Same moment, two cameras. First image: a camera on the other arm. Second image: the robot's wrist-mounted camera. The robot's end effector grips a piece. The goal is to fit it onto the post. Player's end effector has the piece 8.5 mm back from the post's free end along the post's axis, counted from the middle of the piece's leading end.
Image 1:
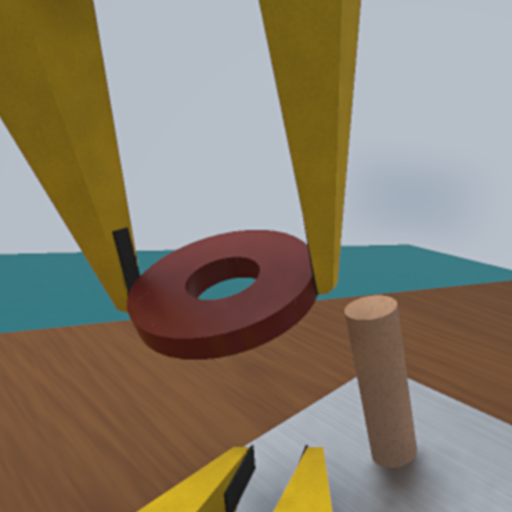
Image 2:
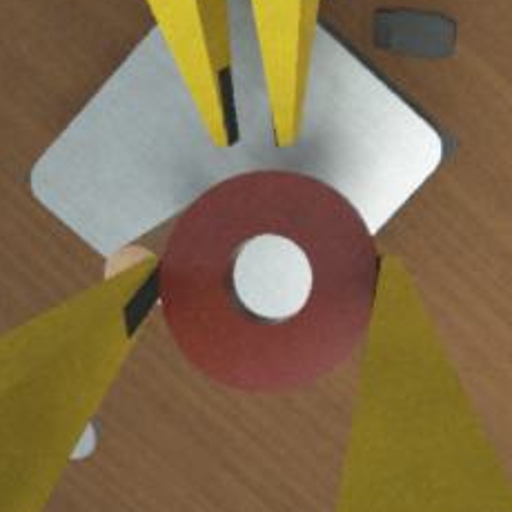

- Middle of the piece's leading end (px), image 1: (231, 298)
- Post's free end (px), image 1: (370, 307)
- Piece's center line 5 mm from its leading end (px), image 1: (225, 285)
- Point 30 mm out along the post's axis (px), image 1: (355, 213)
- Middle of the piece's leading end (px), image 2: (275, 274)
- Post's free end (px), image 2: (133, 274)
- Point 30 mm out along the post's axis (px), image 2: (72, 320)
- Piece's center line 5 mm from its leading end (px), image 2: (270, 277)
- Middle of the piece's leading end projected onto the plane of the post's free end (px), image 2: (283, 263)
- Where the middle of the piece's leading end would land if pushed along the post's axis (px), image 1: (238, 323)

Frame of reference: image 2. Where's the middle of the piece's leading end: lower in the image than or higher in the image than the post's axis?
Higher

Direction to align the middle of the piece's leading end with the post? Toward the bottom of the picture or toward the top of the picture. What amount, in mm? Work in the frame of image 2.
Down, 3.1 mm

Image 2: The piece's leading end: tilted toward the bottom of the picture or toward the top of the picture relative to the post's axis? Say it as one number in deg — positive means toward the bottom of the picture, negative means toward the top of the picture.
11

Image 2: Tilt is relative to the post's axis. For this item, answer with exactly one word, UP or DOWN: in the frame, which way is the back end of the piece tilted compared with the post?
UP
